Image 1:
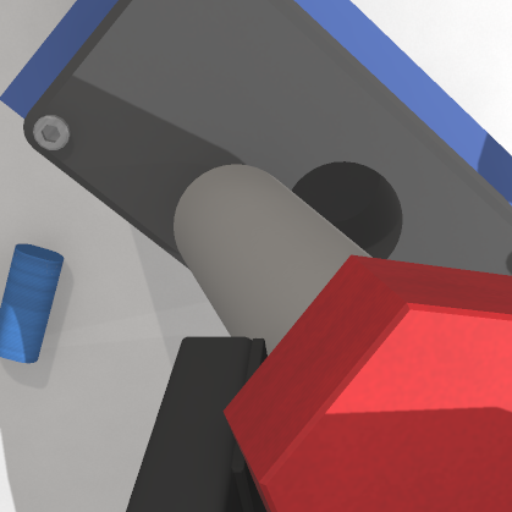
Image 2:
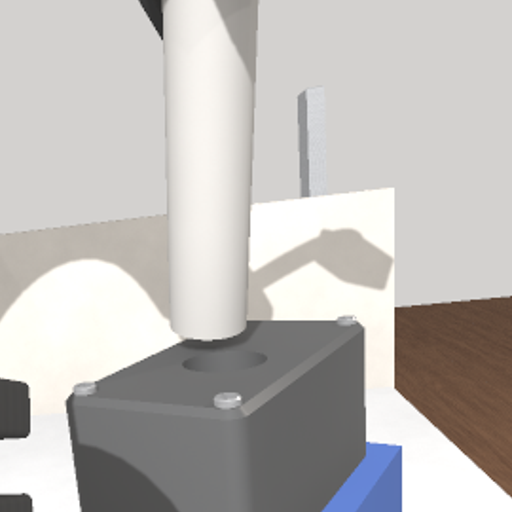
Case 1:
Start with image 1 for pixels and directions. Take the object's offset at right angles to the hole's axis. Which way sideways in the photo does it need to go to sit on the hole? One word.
right

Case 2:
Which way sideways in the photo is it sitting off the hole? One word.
left

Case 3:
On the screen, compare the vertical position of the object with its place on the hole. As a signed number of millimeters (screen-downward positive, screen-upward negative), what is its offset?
-2 mm

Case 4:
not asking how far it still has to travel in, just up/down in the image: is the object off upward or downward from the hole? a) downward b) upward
b

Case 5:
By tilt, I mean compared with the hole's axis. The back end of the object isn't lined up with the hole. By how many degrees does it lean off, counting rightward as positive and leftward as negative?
+13°

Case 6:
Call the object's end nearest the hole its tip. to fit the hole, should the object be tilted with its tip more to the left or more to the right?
right

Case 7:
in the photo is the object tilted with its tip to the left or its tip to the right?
left
